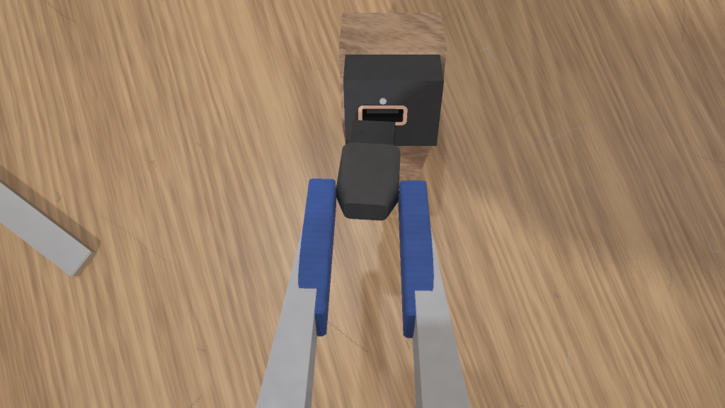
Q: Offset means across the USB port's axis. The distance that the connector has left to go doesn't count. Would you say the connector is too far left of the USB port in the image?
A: Yes
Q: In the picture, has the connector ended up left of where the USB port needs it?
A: Yes
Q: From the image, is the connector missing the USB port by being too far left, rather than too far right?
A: Yes
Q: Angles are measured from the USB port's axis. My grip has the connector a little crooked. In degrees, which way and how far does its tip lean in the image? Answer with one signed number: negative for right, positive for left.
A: -3°
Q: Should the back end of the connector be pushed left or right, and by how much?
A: Right, 3°
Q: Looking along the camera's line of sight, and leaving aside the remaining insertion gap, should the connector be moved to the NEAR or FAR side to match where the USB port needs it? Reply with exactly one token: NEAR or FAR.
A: FAR
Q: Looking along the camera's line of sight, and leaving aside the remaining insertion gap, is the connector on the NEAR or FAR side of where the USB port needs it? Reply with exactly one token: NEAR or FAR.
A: NEAR
